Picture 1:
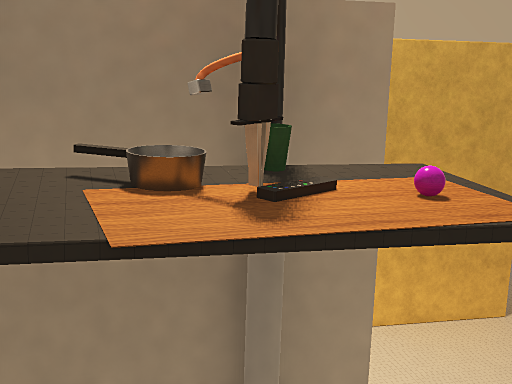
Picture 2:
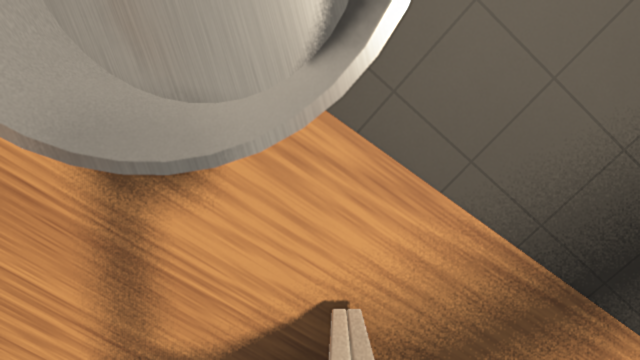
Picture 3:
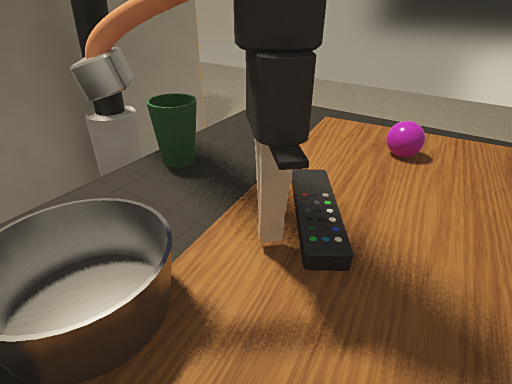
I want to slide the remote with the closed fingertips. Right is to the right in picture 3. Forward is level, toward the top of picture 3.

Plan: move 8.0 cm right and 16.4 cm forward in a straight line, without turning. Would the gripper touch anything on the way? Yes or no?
Yes
